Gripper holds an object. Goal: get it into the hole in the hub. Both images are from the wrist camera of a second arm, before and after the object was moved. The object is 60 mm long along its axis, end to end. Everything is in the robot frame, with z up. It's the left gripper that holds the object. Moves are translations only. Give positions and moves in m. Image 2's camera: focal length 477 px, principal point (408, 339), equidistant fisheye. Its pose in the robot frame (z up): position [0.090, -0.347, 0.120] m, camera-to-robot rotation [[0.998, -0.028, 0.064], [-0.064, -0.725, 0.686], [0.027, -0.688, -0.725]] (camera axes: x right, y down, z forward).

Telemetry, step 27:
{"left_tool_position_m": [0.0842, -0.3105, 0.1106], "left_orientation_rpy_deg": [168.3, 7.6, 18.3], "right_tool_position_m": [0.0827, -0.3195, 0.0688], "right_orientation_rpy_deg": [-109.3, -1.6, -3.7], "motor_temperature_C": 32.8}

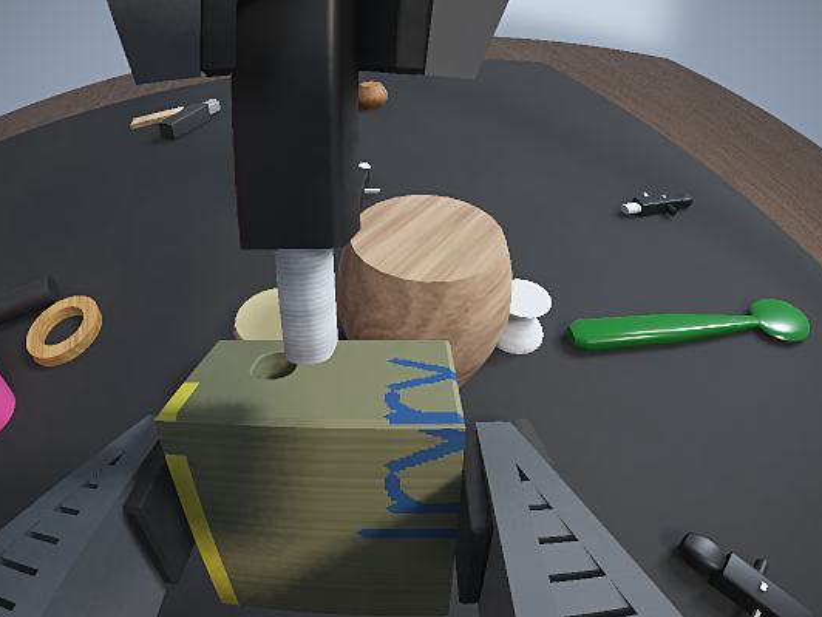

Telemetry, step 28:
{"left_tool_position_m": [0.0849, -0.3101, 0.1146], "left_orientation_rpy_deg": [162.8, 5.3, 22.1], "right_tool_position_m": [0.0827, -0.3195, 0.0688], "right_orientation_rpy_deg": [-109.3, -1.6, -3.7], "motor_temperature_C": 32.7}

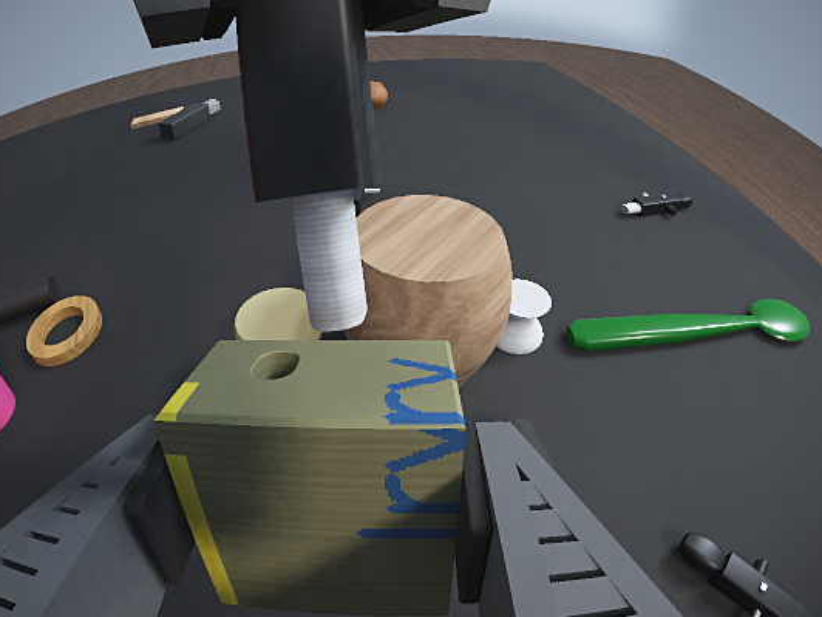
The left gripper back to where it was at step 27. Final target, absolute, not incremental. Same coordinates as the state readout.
[0.0842, -0.3105, 0.1106]
